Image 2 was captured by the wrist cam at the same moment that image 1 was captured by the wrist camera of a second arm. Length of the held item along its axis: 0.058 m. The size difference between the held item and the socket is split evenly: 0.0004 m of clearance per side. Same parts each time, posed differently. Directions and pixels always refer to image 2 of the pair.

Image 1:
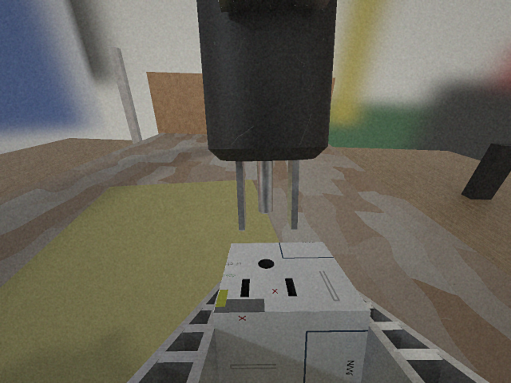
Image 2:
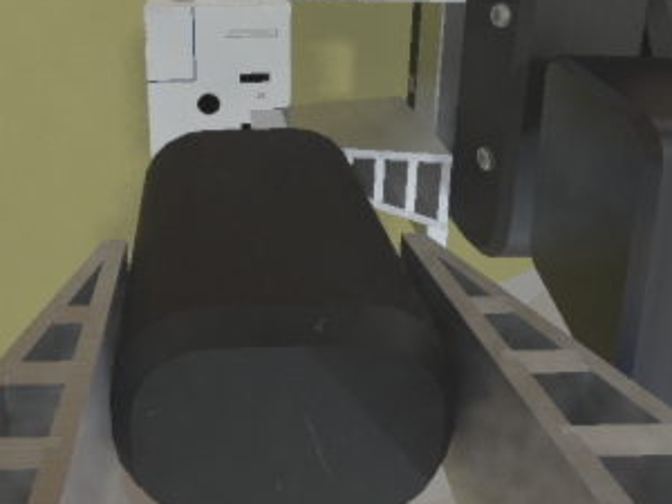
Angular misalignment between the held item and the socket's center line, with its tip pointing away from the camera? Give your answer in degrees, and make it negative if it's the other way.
0.0
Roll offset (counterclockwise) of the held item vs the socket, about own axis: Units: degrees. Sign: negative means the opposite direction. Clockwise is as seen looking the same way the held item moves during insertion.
0.0
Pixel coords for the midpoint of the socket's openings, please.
(233, 103)
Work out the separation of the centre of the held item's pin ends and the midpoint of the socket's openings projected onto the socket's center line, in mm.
18

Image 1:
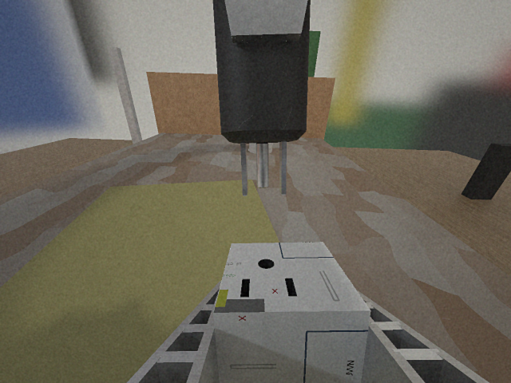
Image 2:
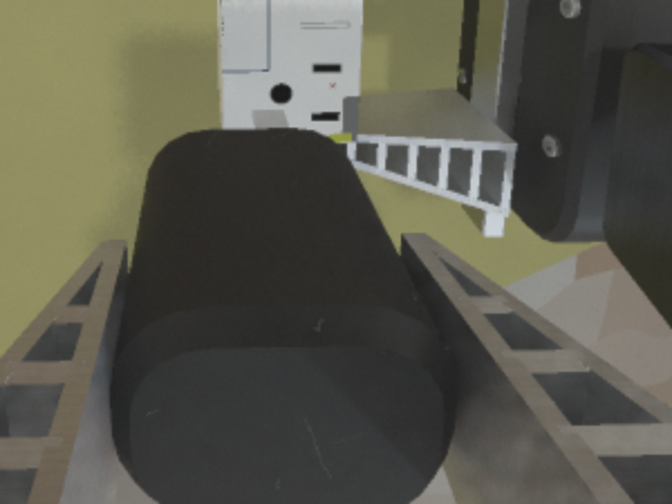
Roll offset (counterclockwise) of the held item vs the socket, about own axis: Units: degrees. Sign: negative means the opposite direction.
0.0
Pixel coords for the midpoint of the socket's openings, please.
(305, 93)
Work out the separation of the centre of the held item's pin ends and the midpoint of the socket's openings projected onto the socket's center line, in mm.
23

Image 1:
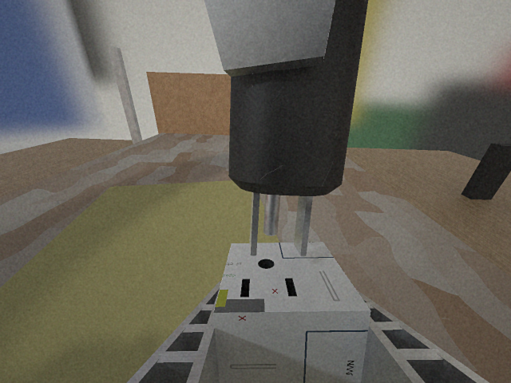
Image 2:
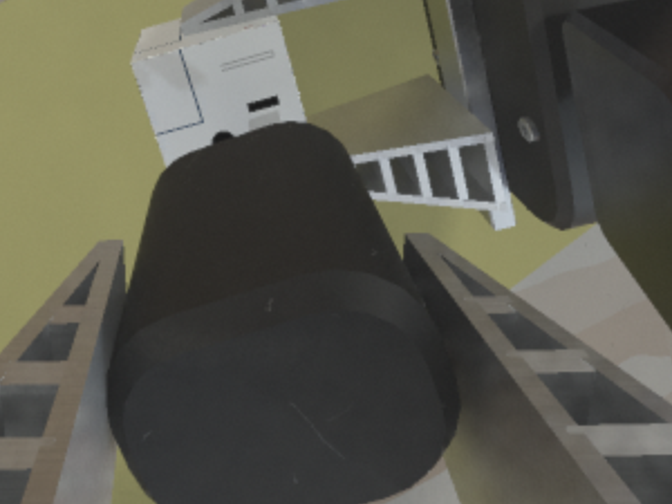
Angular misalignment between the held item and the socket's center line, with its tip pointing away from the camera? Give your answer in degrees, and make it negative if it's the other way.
4.1
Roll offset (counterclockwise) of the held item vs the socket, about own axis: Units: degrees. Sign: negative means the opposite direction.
4.6
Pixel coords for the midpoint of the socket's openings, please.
(248, 135)
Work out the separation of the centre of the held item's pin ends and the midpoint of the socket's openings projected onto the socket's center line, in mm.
11

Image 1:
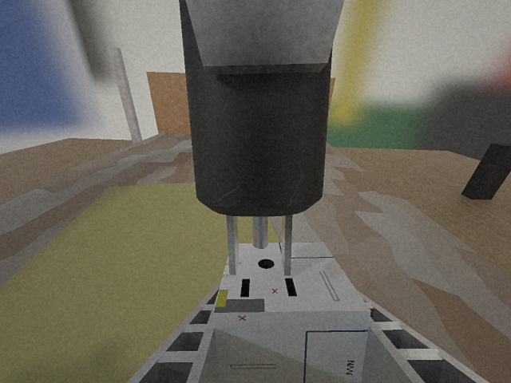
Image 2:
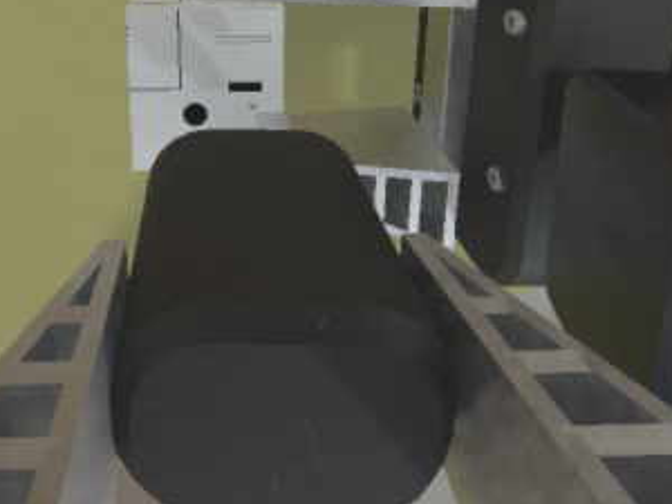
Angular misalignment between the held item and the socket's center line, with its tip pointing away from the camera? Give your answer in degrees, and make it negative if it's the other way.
0.4
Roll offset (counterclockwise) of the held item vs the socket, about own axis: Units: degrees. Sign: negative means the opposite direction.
-1.4
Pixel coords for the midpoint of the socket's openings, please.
(222, 114)
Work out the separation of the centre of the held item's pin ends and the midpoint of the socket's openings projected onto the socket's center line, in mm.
9

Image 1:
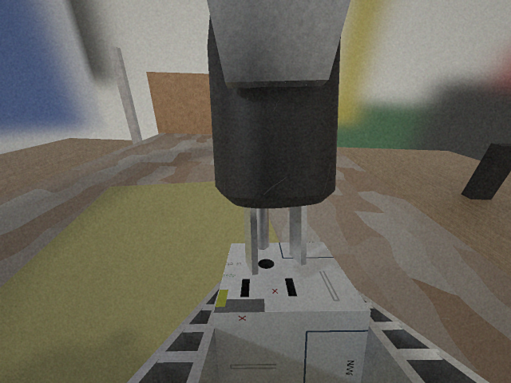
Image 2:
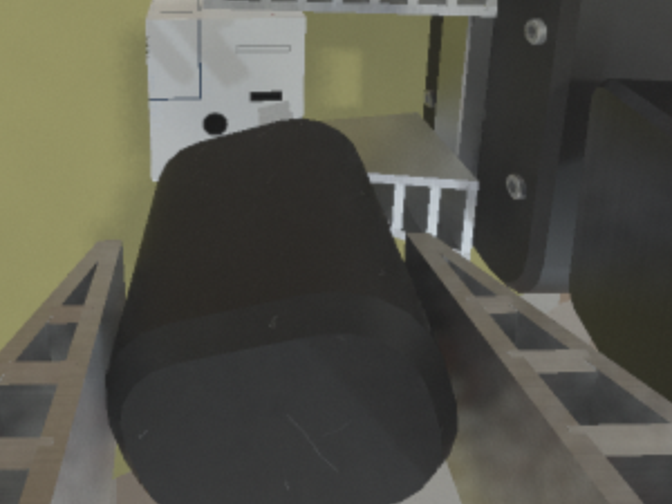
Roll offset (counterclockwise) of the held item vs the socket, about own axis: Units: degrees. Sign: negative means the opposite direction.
17.3
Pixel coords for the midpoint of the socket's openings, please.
(242, 123)
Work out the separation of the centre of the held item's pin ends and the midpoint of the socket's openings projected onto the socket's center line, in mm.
8
